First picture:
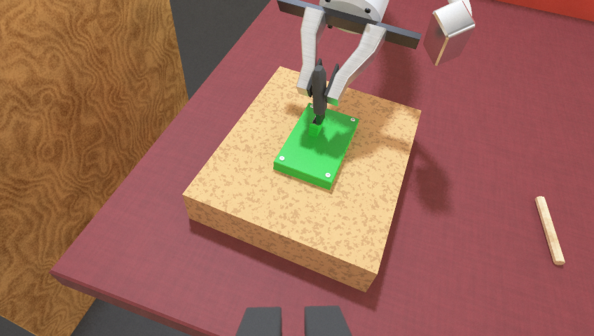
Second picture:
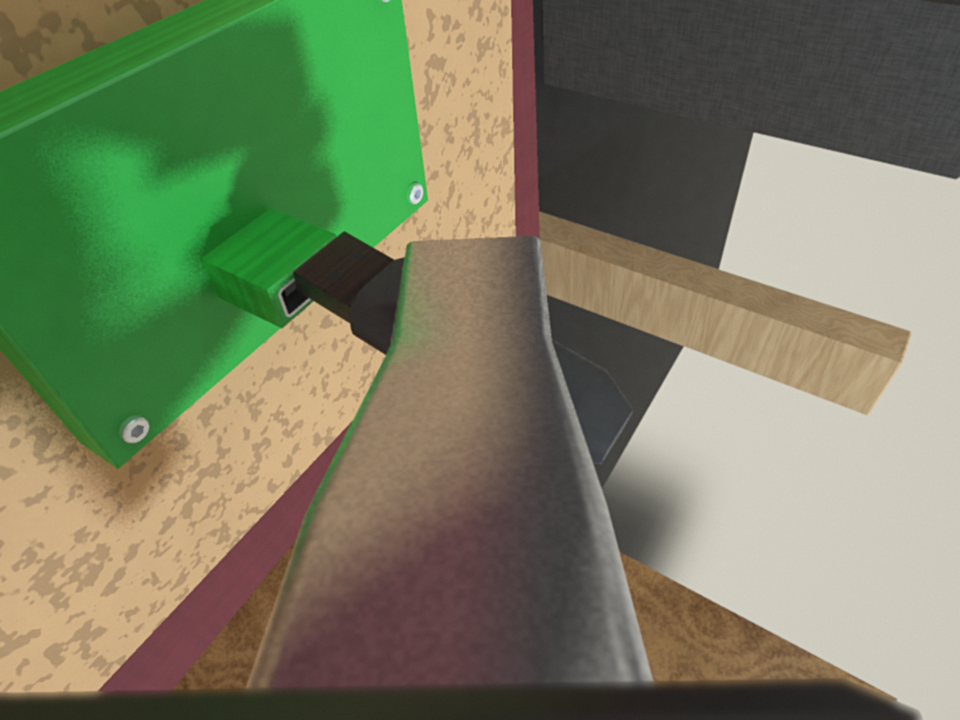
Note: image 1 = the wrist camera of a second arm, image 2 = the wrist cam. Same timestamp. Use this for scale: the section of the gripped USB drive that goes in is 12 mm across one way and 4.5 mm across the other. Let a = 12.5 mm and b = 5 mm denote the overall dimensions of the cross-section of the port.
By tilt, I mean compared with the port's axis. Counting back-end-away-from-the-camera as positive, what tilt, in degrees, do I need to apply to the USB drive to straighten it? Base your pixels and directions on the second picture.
-8 degrees

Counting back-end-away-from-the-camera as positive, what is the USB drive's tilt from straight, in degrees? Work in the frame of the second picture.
8 degrees

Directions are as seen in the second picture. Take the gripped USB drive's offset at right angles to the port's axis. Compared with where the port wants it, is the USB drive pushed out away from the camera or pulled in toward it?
Pulled in

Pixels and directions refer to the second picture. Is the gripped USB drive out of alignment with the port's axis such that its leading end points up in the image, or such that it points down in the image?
up

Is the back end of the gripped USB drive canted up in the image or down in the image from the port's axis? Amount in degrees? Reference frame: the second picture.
down, 7°

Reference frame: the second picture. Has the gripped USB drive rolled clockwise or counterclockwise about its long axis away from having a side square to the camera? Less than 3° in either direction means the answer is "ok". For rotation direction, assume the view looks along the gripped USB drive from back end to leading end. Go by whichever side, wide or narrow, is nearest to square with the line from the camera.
clockwise
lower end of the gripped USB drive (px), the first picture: (320, 120)
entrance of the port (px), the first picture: (317, 119)
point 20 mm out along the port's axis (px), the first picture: (320, 102)
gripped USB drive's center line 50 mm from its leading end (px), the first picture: (318, 72)
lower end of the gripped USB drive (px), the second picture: (320, 259)
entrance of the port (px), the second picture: (311, 281)
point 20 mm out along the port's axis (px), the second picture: (407, 324)
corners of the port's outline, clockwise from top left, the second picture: (279, 292), (333, 248), (339, 271), (288, 315)
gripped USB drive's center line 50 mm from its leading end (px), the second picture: (592, 421)
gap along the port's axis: 1.5 mm
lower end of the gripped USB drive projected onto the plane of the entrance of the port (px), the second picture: (313, 256)
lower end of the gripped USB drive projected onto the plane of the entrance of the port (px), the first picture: (320, 121)
